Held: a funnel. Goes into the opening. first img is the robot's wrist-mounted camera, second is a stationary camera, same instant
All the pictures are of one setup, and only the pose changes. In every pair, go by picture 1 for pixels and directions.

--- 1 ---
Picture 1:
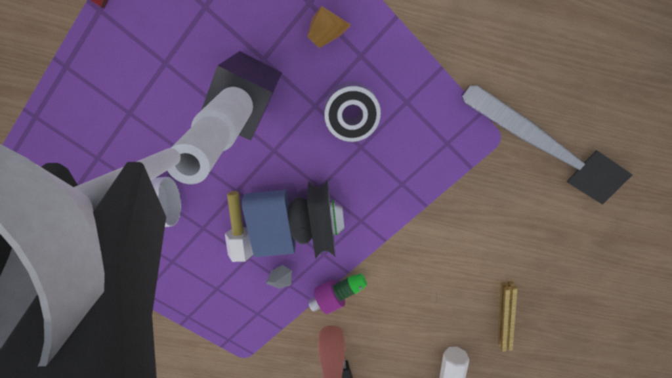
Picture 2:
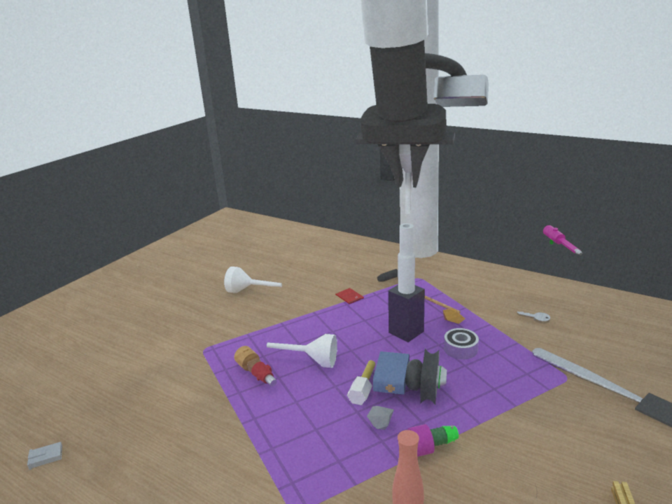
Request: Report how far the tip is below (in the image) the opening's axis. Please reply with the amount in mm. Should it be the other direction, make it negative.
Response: -7.4

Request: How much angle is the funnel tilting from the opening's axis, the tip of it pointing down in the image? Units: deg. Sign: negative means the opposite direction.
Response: +10
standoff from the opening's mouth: 11.3 mm

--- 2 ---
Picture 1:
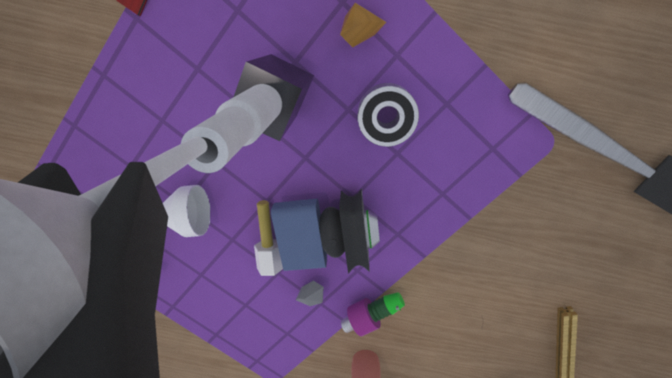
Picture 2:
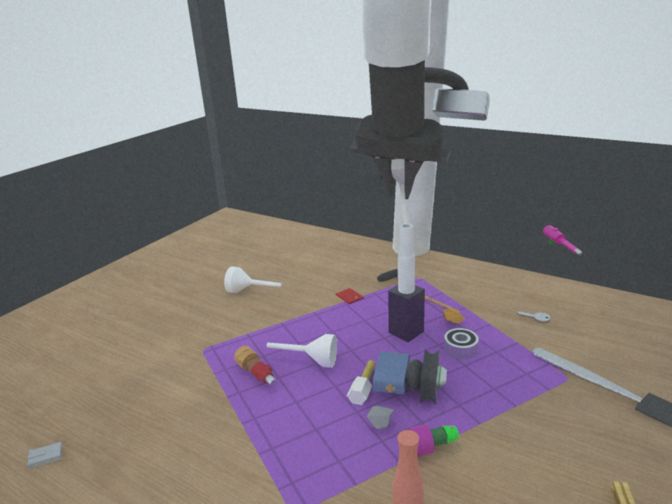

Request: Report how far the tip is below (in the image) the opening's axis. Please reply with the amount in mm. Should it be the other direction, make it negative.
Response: -2.5

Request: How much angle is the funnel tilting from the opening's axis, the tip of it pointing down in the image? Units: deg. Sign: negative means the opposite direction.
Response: 0
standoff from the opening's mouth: 2.8 mm

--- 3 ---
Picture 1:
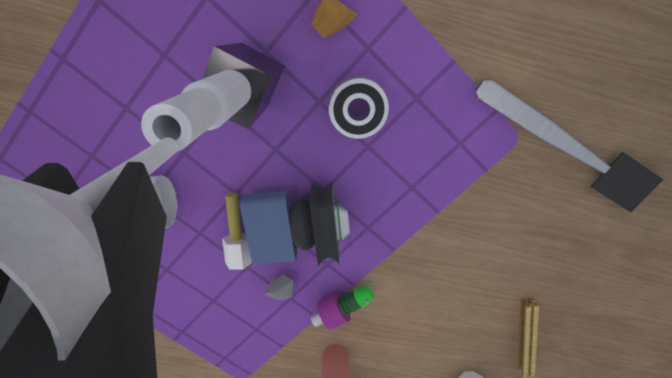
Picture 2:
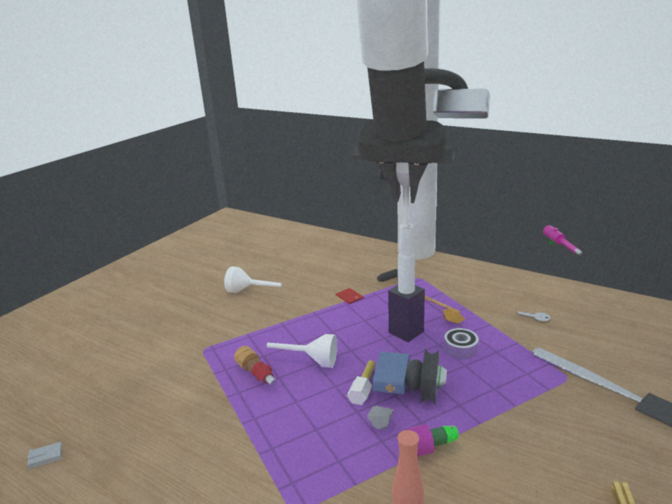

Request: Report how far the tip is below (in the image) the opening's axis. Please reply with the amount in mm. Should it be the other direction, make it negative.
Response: +4.9

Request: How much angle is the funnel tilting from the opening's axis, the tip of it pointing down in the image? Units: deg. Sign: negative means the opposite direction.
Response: 0
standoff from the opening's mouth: 1.4 mm

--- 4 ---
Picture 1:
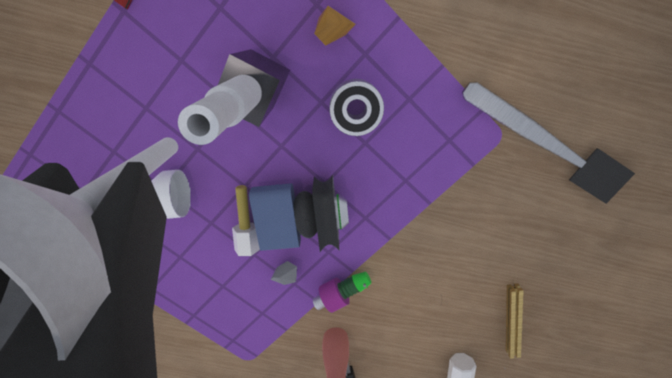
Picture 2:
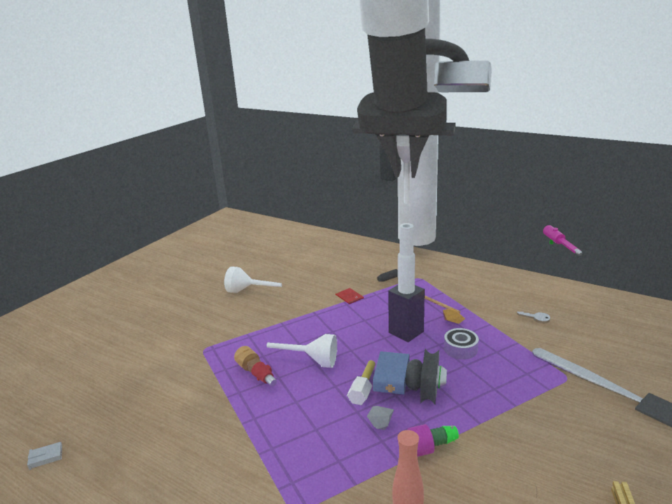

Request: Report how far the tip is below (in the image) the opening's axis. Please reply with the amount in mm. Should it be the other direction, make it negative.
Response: 0.0

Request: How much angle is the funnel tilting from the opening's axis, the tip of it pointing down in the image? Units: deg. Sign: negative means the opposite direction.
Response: 0
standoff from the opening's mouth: 26.5 mm

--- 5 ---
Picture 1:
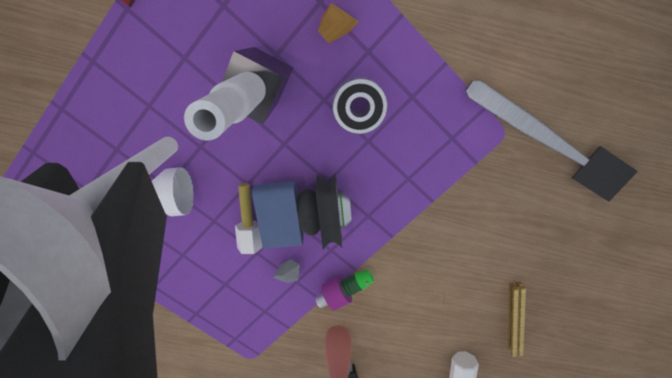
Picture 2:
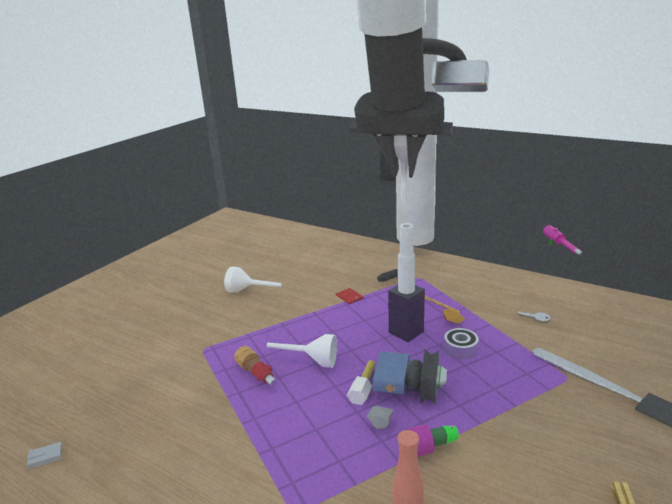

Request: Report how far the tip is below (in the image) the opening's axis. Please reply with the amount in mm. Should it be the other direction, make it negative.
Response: +1.2

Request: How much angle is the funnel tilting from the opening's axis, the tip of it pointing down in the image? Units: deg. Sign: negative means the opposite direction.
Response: 0
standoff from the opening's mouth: 27.2 mm
